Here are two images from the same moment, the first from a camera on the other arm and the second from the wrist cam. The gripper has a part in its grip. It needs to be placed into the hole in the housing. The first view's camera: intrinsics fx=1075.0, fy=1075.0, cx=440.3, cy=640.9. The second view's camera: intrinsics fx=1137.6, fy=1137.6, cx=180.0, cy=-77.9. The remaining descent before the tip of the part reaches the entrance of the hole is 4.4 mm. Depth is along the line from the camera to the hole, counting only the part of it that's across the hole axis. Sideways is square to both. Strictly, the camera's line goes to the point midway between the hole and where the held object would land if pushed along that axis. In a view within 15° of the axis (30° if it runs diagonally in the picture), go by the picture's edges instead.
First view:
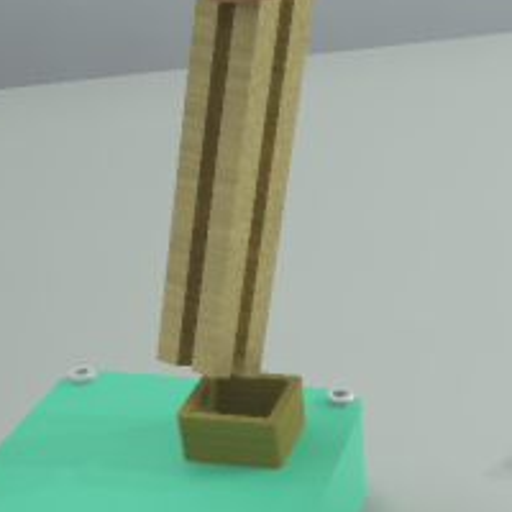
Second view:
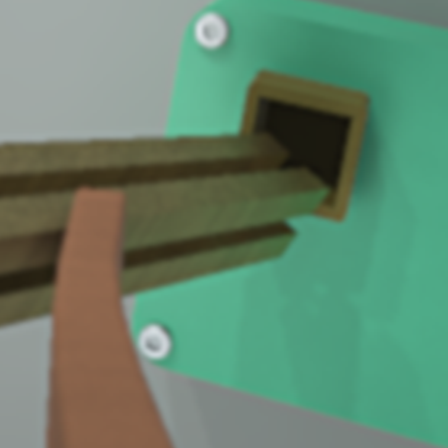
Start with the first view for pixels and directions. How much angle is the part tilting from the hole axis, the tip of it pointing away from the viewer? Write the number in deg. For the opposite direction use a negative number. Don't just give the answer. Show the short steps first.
If it were straight, the part would be seen about 64° from end-on
It's seen about 81° from end-on
Its back end leans 81 - 64 = 17° away from the viewer, so its tip points toward the viewer
So: -17

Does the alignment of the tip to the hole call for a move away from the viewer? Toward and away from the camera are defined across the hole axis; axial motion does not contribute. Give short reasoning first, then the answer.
The first view: tip at (208, 368), hole at (240, 395)
The second view: tip at (273, 194), hole at (296, 151)
Let g be the gap along the axis, d the offset away from the first view's camera, and s the offset to the right in the first view
s ≈ -5.8 mm
In the first view it looks 6.0 mm out along the axis: 0.89 g + 0.46 d + 0.01 s = 6.0
In the second view it looks -0.8 mm across the axis (right is positive): -0.84 d - 0.54 s = -0.8
Solving: g = 4.4 mm, d = 4.7 mm
So: No

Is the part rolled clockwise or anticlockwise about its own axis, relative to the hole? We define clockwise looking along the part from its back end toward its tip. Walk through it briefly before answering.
Across its tip, its midline runs from (181, 360) to (236, 377)
Matched to the hole, that would run from (174, 360) to (243, 376)
So it's rolled about 23° clockwise
So: Clockwise

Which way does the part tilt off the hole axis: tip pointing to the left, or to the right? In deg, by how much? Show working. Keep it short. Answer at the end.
Tip at (208, 368)
50 mm back along its center line: (241, 107)
If it were straight, that would be at (170, 109)
The difference has a component of 72.4 px to the right
At about 5.48 px/mm, that's 72.4 / 5.48 = 13.2 mm
Its back end leans asin(13.2 / 50) = 15° that way, so its tip points to the left
So: 15° left
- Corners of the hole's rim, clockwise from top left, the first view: (214, 373), (290, 380), (268, 418), (188, 411)
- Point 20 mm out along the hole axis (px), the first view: (228, 303)
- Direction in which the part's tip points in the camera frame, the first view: [-0.20, 0.91, 0.35]
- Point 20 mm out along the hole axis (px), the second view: (282, 185)
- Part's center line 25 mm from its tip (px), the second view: (202, 204)
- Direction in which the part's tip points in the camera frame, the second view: [0.51, 0.14, 0.85]
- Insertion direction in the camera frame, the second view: [0.21, -0.08, 0.97]
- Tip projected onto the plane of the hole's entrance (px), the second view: (276, 187)
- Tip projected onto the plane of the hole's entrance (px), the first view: (211, 387)

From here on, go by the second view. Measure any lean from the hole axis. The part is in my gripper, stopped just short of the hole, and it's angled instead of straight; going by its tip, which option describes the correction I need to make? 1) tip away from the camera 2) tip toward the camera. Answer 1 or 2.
2

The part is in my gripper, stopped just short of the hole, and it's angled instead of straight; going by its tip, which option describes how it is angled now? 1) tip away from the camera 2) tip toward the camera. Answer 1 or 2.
1
